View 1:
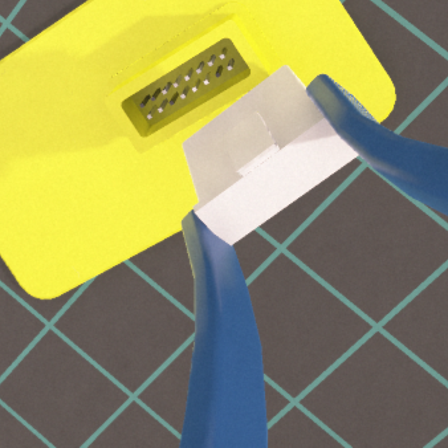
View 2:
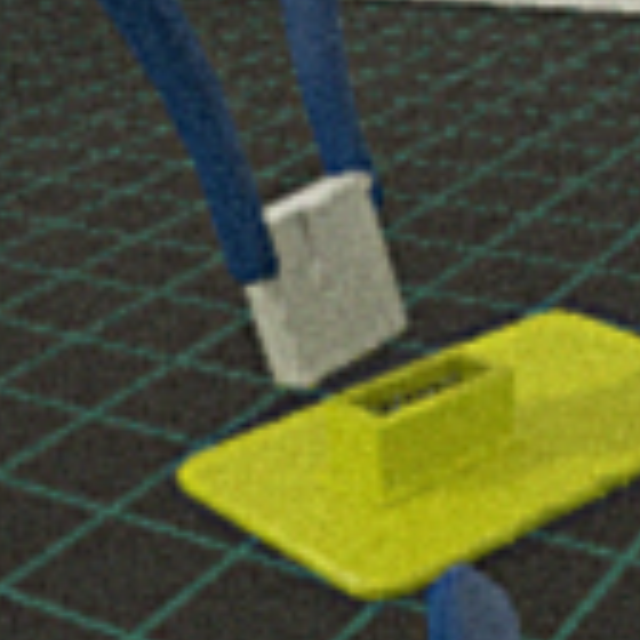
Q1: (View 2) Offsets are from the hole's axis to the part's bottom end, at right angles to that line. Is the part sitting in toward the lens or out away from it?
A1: out
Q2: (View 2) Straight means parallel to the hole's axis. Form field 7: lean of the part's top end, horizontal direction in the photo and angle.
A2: Left, 14°
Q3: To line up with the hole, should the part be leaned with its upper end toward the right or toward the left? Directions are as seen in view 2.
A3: Its upper end should be leaned toward the right.
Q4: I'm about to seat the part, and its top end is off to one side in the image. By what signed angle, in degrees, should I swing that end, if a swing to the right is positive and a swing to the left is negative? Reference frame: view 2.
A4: 14°
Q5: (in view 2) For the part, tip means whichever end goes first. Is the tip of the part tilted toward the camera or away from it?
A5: toward
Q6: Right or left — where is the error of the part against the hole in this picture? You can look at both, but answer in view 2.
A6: Left
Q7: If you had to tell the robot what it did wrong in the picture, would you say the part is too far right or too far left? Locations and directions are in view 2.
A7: I'd say it's too far left.
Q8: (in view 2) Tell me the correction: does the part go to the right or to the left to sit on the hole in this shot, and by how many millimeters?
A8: To the right, 11.5 millimeters
